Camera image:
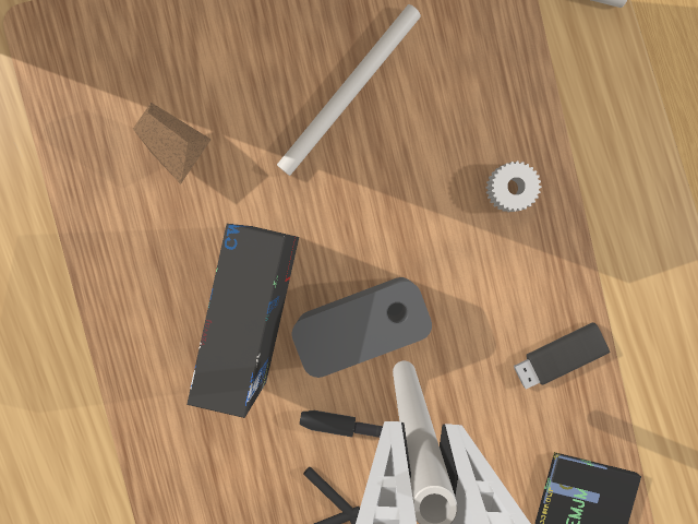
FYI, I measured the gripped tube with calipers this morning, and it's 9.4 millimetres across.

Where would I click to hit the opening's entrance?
(397, 313)
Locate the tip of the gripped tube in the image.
(404, 372)
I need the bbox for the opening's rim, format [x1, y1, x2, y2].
[387, 302, 407, 323]
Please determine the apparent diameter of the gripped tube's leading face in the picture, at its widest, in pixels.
23 px
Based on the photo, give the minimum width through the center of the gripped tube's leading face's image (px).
22 px
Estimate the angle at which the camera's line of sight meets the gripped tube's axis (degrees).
15°
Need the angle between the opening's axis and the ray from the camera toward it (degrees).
9°
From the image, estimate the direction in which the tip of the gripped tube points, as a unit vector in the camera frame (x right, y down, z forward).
[0.05, -0.04, 1.00]
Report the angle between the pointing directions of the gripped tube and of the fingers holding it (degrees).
18°
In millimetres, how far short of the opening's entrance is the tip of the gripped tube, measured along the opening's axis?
Unclear from nearly end-on: roughly 30 to 58 mm. A side view would settle it.
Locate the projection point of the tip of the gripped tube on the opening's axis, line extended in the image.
(407, 331)
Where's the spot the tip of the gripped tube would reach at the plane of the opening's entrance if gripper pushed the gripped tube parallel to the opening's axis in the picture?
(394, 346)
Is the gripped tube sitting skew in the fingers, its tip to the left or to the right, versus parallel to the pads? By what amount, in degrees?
Right, 3°
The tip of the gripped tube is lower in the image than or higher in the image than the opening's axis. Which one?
Lower
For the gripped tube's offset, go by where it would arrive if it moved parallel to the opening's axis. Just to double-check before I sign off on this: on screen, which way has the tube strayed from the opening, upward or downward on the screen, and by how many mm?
Downward, 17.1 mm
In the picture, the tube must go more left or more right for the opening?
More right
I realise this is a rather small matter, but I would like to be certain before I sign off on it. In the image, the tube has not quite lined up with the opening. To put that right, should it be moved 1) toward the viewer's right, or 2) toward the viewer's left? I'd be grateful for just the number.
1
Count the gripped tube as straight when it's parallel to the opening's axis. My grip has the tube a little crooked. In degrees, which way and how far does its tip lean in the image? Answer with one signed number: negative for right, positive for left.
-2°
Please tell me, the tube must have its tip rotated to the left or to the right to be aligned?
To the left.
